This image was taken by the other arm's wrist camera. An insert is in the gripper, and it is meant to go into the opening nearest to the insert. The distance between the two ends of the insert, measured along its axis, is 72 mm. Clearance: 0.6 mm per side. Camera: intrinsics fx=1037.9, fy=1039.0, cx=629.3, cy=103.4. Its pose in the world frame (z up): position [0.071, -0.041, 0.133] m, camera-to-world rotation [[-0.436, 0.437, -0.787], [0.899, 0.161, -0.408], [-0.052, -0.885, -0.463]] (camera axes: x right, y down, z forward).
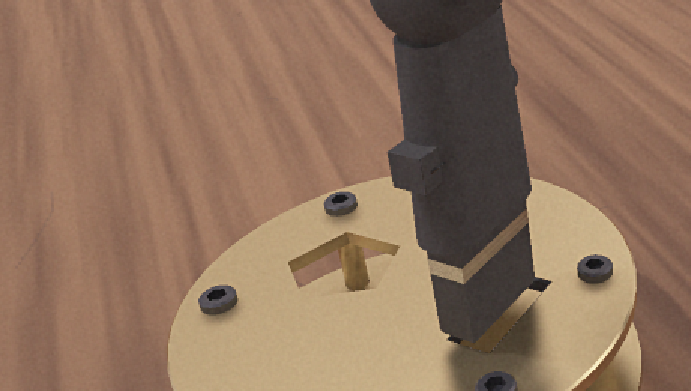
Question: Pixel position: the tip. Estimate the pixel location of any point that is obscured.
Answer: (489, 306)
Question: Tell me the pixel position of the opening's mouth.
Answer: (501, 309)
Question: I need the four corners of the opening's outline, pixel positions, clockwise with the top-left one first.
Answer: (512, 272), (549, 282), (489, 351), (449, 339)
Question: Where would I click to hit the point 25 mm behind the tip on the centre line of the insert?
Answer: (472, 184)
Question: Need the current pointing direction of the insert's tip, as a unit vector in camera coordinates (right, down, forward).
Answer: [0.05, 0.88, 0.46]
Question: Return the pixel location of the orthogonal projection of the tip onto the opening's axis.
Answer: (499, 300)
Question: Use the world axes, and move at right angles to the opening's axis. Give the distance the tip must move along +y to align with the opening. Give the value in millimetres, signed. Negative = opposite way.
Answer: 0.7
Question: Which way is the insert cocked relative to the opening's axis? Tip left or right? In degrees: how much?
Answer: 0 deg
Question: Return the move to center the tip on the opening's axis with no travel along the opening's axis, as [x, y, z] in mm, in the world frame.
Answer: [-2.3, 0.7, 0.0]
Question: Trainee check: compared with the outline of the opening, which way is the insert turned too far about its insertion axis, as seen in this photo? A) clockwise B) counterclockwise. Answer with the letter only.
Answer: A
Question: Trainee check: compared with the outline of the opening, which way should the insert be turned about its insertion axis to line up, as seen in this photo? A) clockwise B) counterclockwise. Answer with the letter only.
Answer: B
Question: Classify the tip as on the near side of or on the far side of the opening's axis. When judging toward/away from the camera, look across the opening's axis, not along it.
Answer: Near side
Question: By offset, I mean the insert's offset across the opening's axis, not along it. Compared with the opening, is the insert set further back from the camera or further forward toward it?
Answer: Further forward
